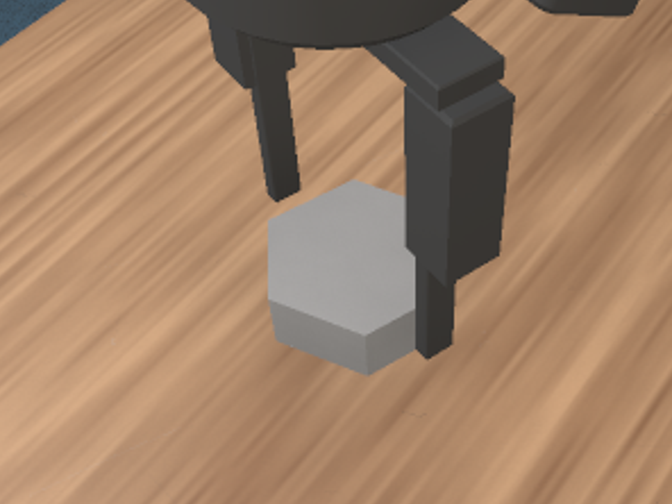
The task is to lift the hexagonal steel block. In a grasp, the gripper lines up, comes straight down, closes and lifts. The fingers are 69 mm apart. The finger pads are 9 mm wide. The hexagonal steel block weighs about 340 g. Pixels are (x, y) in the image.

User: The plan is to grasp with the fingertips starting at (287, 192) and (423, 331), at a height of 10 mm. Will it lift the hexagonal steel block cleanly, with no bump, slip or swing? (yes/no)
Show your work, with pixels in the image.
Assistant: Way in: clear.
The fingers overlap it by 9 mm from their tips.
Width at the pads: 51 mm
Once gripped, the pads press on it head-on.
Weight: about 340 g
Center of mass: (360, 275), 1 mm horizontally from the middle of where it's gripped
The pads can hold that.
Answer: yes
